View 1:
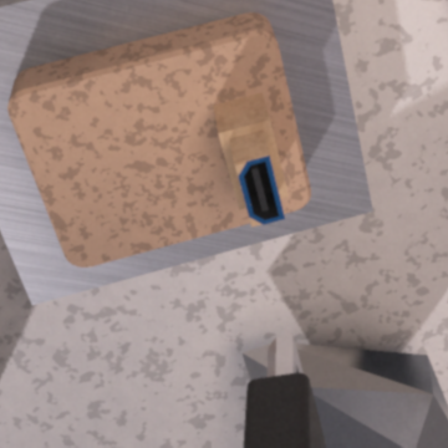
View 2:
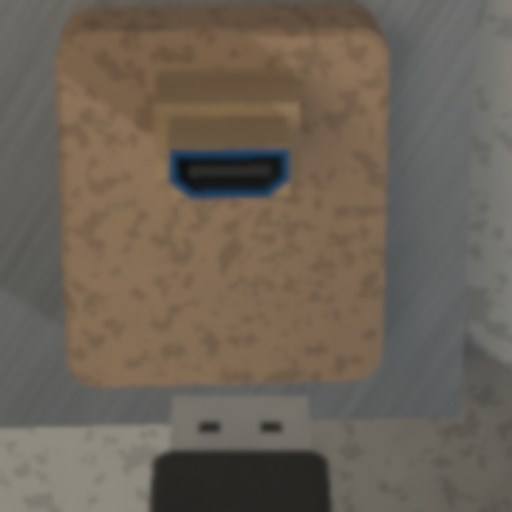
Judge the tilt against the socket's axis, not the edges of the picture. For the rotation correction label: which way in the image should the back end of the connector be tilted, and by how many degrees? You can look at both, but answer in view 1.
Right, 10°
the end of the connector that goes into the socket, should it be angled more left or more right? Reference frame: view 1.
left
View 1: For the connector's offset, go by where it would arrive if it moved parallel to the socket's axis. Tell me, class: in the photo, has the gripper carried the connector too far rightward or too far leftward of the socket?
It has carried it too far leftward.
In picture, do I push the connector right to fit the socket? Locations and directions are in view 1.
Yes
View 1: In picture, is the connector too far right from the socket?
No
